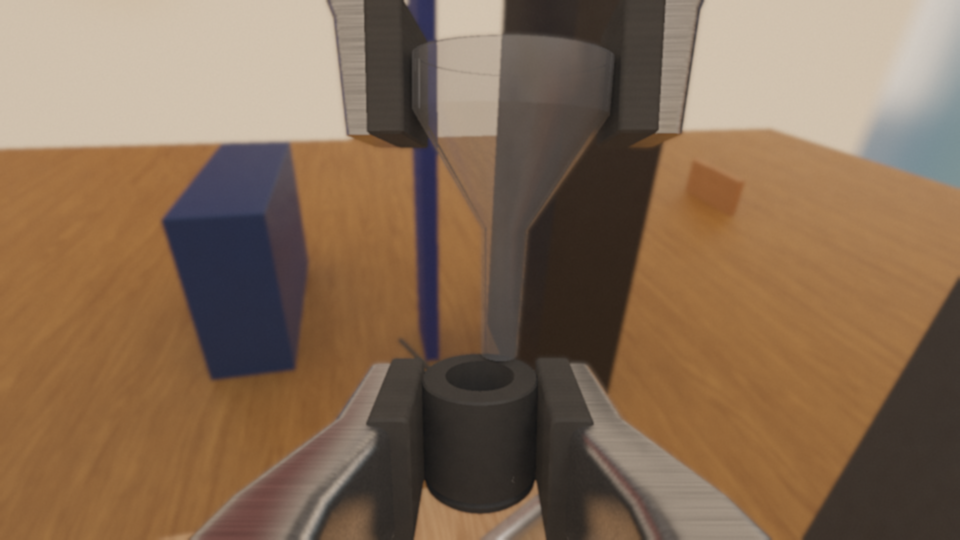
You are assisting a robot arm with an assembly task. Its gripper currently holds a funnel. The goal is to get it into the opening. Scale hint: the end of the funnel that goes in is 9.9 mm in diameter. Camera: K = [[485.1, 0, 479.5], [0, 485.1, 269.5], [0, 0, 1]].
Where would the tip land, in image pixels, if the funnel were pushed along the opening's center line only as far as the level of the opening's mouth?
(499, 355)
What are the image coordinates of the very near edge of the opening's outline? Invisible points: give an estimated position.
(479, 391)
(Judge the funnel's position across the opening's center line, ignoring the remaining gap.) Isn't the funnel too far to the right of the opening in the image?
Yes
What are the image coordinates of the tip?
(499, 354)
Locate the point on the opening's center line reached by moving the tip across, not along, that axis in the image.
(480, 373)
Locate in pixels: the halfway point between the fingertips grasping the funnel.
(510, 141)
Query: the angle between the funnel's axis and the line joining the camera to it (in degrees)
67°
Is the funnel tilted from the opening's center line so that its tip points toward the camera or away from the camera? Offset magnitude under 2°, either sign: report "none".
none
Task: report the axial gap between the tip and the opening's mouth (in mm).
0.3 mm
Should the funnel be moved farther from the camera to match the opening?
No
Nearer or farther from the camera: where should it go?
nearer
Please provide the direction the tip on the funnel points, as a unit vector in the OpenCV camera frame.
[-0.03, 0.97, 0.22]
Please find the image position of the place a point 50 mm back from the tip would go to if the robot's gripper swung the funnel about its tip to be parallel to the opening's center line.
(501, 121)
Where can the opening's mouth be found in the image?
(480, 375)
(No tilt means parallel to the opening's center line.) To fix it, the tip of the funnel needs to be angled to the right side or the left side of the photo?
It needs to be angled to the right side.
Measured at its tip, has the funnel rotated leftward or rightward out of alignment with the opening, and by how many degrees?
Leftward, 2°
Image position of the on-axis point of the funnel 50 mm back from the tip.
(509, 122)
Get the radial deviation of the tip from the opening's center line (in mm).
11.2 mm
